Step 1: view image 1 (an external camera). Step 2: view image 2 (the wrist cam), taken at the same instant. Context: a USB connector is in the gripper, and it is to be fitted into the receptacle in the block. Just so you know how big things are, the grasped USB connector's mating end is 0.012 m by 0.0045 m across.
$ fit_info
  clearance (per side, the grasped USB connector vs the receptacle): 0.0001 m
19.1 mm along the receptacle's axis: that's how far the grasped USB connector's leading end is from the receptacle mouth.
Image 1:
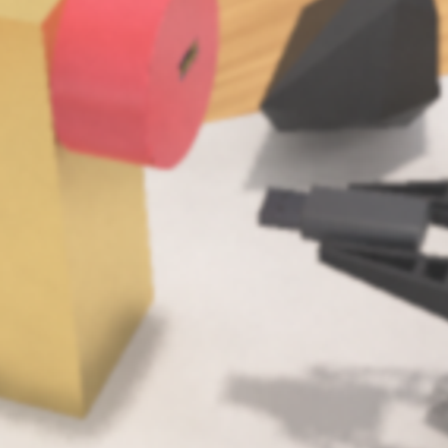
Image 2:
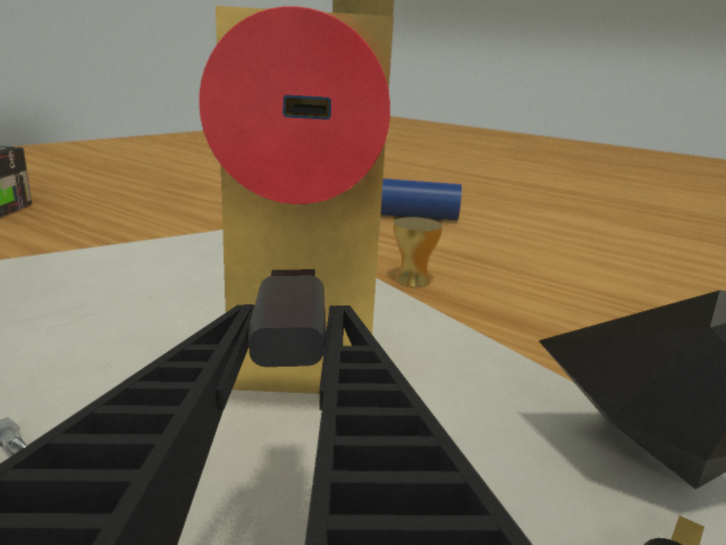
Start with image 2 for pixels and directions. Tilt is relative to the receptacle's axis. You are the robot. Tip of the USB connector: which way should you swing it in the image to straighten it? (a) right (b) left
a

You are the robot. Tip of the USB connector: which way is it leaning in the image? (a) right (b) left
b

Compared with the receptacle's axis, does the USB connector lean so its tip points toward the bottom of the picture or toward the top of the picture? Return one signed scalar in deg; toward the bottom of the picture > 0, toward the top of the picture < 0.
1

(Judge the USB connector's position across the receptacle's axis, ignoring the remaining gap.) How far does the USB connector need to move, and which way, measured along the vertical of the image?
44 mm toward the top
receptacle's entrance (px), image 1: (188, 58)
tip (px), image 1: (262, 206)
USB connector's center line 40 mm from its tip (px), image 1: (412, 226)
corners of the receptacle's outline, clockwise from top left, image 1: (196, 38), (197, 53), (180, 79), (179, 64)
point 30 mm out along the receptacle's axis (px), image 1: (298, 78)
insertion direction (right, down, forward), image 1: [-0.88, -0.15, 0.46]
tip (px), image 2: (293, 276)
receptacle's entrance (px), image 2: (307, 107)
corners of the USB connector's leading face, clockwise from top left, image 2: (271, 269), (315, 268), (315, 284), (272, 284)
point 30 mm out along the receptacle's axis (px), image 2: (296, 118)
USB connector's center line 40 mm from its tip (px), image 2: (287, 340)
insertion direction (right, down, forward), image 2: [-0.01, -0.36, 0.93]
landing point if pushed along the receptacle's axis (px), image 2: (300, 254)
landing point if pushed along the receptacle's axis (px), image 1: (195, 192)

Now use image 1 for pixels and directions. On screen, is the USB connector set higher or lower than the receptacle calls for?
lower
